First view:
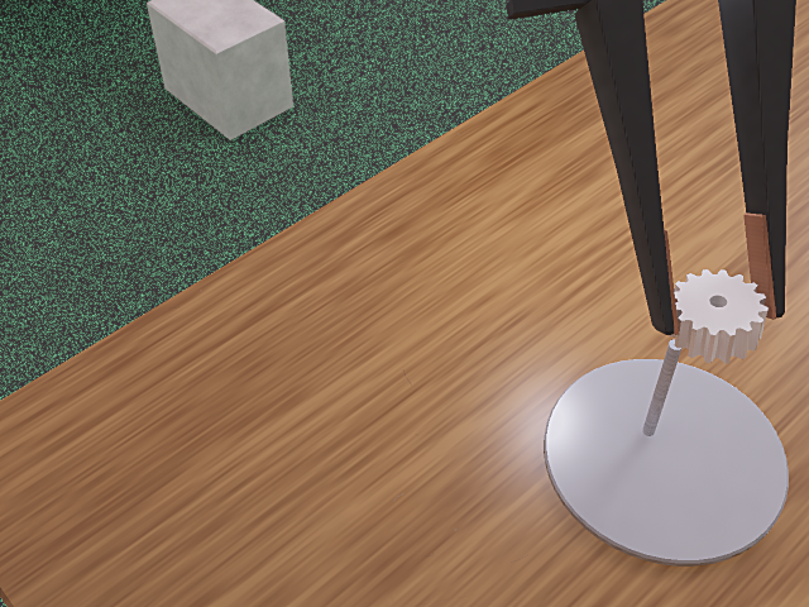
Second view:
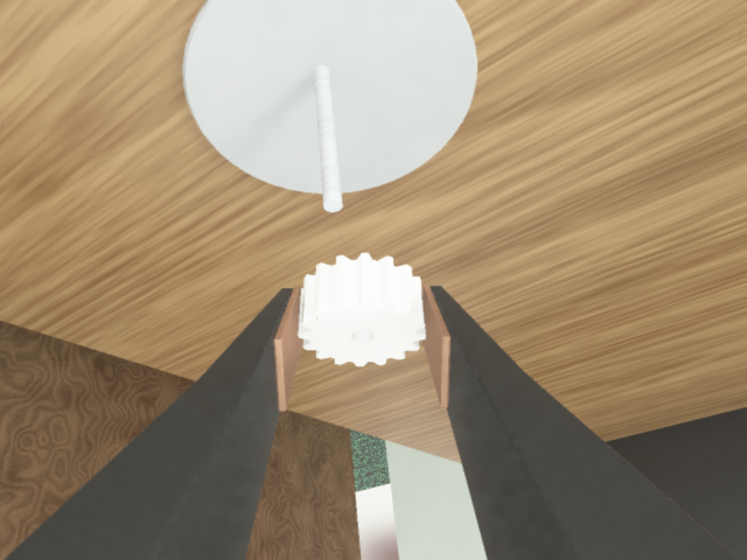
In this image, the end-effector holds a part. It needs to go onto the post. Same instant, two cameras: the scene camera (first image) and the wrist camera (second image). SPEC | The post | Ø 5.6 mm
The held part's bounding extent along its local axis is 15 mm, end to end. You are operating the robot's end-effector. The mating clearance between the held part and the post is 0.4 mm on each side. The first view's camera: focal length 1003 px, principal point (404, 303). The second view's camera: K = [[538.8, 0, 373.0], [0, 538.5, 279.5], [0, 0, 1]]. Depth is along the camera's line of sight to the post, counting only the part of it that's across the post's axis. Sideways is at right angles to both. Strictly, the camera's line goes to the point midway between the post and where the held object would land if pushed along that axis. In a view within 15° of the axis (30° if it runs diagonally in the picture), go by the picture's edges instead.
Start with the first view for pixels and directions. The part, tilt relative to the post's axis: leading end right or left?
Right
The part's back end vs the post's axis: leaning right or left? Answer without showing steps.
Left
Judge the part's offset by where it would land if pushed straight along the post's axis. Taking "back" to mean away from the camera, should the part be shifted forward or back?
back
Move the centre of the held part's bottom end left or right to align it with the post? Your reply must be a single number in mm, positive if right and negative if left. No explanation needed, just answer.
-11.8
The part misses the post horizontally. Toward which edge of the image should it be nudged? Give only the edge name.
left
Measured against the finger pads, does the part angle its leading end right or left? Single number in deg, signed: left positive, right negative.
0
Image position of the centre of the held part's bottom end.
(713, 329)
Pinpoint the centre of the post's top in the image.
(675, 344)
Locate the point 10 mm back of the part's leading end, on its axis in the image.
(716, 311)
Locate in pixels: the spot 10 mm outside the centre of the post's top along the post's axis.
(680, 328)
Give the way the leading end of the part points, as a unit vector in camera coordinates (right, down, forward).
[0.09, 0.71, 0.70]
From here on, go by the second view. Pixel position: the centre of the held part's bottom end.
(362, 291)
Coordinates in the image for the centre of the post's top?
(333, 206)
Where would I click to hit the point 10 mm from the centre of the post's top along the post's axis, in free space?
(335, 233)
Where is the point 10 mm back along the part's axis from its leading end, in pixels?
(362, 320)
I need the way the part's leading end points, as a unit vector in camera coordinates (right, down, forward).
[-0.03, -0.80, 0.59]
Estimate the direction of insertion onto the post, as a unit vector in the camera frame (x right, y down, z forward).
[-0.11, -0.84, 0.53]
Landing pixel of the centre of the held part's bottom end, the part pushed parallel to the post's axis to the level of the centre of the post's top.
(355, 229)
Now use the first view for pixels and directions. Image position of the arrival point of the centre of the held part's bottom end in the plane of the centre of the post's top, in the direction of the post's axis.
(700, 366)
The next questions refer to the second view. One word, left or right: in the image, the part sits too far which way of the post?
right
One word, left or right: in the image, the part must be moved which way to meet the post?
left
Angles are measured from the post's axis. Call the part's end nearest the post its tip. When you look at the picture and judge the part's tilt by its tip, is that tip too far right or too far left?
The tip is too far right.
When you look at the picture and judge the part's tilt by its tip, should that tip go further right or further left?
The tip should go further left.
